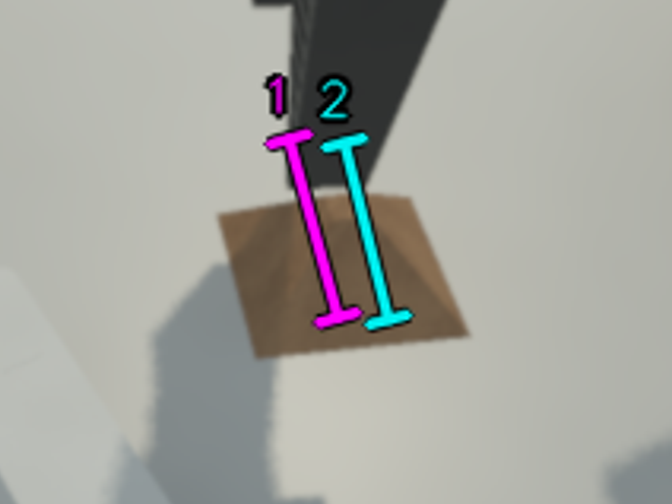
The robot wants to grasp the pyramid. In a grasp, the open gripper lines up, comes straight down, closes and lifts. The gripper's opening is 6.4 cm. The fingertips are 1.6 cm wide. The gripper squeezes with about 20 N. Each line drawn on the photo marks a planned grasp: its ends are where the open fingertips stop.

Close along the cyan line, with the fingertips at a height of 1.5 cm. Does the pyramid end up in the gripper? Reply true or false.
false
